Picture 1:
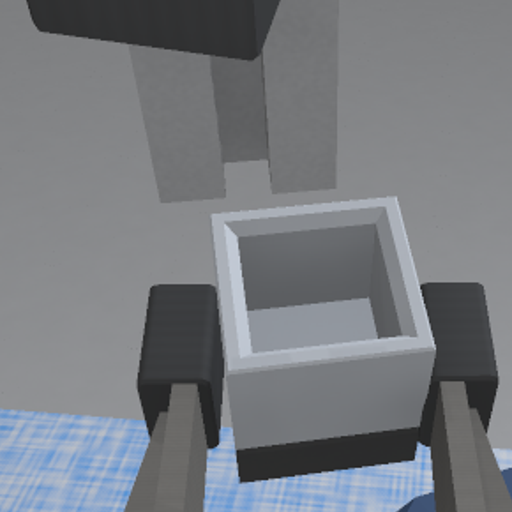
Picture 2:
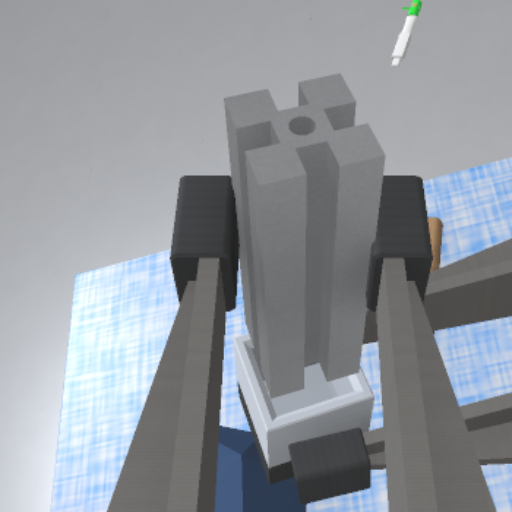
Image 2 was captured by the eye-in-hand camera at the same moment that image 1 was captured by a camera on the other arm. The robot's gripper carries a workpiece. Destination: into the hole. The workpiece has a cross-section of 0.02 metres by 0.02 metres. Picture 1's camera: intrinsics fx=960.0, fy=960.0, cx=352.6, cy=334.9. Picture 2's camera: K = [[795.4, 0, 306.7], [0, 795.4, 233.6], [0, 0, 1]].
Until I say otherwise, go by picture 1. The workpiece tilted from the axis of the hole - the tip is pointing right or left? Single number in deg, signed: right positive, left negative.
1
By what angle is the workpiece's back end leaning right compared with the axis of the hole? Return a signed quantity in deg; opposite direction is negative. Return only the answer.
-1
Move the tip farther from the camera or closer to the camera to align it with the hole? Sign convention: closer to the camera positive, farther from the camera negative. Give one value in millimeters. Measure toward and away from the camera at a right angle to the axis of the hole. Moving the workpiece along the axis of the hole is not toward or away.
3
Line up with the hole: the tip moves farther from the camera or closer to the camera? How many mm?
closer, 3 mm
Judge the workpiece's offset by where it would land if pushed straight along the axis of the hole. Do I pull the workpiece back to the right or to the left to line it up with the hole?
right
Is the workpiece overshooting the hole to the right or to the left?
left
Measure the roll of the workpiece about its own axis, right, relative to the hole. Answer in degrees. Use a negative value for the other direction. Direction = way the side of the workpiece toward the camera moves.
-2
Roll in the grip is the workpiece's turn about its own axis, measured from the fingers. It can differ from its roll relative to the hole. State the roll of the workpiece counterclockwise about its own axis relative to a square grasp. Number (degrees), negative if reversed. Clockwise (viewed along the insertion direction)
18
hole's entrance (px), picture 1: [317, 277]
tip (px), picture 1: [242, 135]
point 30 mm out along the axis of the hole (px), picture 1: [319, 114]
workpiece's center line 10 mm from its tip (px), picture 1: [236, 68]
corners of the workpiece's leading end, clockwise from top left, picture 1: [156, 86], [316, 74], [336, 188], [160, 203]
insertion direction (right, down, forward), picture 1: [-0.04, 0.57, 0.82]
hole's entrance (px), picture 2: [302, 366]
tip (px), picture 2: [300, 347]
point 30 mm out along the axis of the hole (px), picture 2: [303, 297]
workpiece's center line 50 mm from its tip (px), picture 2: [301, 198]
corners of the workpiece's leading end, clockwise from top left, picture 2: [245, 322], [328, 299], [359, 372], [270, 398]
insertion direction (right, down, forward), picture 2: [-0.02, 0.64, 0.77]
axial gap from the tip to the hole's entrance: 24 mm
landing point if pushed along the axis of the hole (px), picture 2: [300, 399]
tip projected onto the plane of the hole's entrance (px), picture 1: [252, 263]
